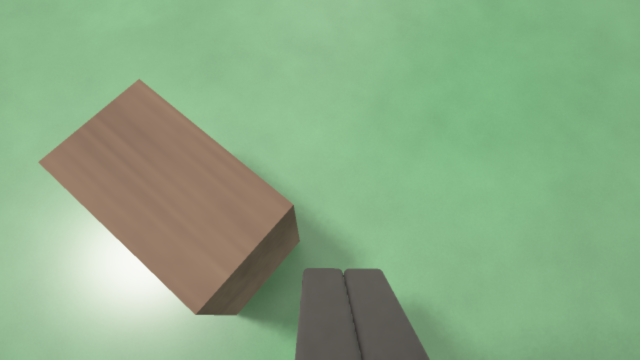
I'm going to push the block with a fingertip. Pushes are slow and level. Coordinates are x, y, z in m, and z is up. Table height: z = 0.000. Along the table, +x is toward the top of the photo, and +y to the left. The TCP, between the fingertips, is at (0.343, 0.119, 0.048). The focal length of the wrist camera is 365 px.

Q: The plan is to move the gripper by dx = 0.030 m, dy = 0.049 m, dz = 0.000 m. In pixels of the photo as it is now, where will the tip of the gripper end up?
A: (206, 214)

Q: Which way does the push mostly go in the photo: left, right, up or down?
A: left

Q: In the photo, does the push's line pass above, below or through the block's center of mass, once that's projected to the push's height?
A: Through it

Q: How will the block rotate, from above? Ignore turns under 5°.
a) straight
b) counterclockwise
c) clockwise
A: a

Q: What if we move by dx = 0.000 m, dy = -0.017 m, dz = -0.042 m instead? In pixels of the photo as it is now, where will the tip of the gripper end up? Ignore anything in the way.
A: (374, 304)

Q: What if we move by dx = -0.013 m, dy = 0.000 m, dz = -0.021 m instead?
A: (338, 337)

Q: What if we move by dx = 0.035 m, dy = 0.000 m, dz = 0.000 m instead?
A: (340, 201)

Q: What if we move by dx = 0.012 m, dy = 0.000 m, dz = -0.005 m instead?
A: (340, 266)

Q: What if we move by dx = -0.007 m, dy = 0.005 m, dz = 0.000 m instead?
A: (326, 323)

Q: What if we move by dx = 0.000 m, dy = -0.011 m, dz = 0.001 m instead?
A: (374, 300)

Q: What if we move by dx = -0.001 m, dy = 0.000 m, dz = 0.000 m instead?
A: (342, 302)
